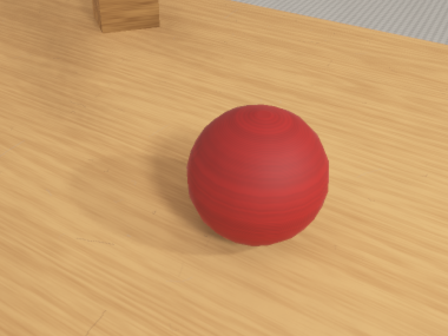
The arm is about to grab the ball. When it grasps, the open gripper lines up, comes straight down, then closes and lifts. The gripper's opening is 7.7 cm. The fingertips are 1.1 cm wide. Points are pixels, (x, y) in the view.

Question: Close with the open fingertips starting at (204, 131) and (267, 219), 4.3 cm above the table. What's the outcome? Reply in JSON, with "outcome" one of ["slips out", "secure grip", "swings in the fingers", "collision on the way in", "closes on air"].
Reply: {"outcome": "secure grip"}
